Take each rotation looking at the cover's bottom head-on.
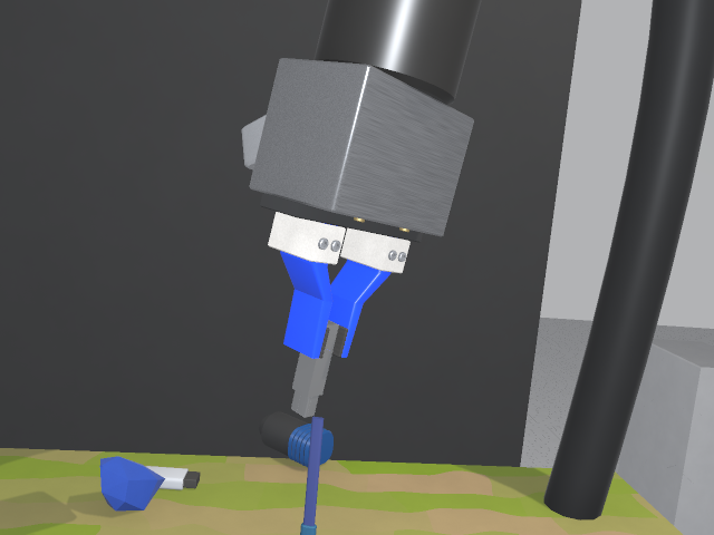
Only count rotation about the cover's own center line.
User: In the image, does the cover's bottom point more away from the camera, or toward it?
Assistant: away

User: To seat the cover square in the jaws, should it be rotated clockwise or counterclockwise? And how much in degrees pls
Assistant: 0.1 degrees counterclockwise
